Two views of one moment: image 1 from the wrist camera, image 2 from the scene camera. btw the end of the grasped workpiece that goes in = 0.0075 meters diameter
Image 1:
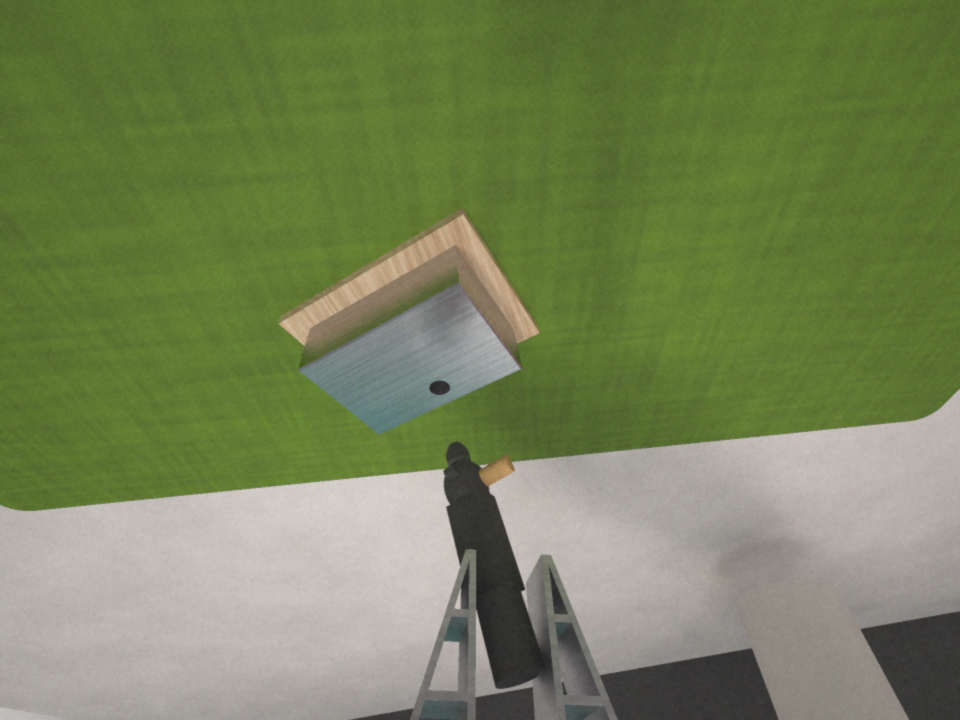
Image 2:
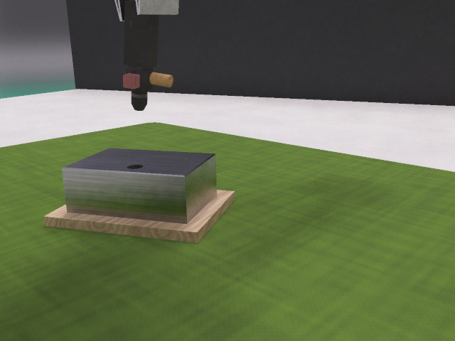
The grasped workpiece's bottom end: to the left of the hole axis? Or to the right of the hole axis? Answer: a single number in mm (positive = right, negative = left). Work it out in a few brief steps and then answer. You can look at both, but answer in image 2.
Tip at (138, 109), hole at (135, 166)
Gap along the axis ≈ 28.5 mm
Pushed straight in, it lands at (143, 167)
Its miss has a component of 8.1 px right
Scale that way ≈ 2.07 px/mm
Offset = 8.1 / 2.07 = 3.9 mm
Final answer: 3.9

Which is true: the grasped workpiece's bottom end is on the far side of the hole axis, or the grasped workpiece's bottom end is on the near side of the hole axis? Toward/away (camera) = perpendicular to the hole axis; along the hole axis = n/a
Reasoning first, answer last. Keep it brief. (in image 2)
Image 2: tip at (138, 109), hole at (135, 166)
Image 1: tip at (454, 446), hole at (439, 387)
Let g be the gap along the axis, d the offset away from image 2's camera, and s the offset to the right in image 2
s ≈ 3.9 mm
In image 2 it looks 26.9 mm out along the axis: 0.97 g + 0.25 d = 26.9
In image 1 it looks 4.3 mm across the axis (right is positive): -0.87 d + 0.5 s = 4.3
Solving: g = 28.4 mm, d = -2.7 mm
Final answer: Near side

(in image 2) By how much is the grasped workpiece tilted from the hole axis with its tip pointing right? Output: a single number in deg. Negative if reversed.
-6

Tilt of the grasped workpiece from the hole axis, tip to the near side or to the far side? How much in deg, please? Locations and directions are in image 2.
8° to the far side
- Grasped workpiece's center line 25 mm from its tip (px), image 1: (474, 514)
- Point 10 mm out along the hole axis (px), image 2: (133, 147)
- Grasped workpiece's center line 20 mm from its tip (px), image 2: (140, 67)
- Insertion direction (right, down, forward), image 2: [0.02, 0.96, 0.27]
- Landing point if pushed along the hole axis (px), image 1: (451, 383)

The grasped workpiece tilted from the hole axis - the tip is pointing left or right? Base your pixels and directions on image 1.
Left
